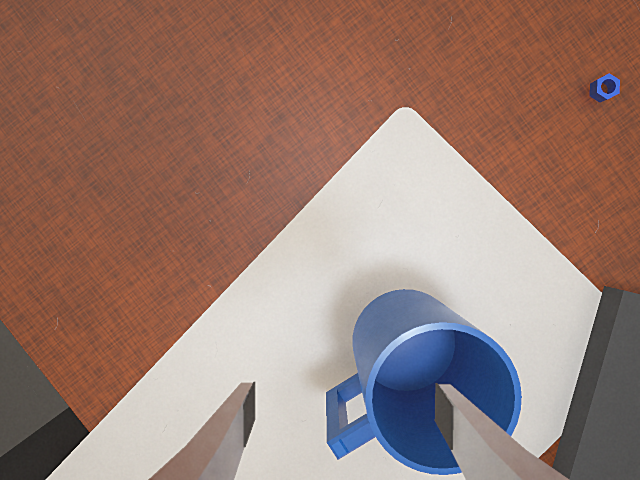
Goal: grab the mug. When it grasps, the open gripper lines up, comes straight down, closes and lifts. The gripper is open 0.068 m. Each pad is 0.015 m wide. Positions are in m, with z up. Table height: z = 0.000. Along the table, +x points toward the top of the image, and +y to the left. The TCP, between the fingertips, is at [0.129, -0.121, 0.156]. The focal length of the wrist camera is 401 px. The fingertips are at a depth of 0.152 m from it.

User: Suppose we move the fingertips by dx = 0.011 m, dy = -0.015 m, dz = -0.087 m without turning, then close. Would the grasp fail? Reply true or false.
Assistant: true
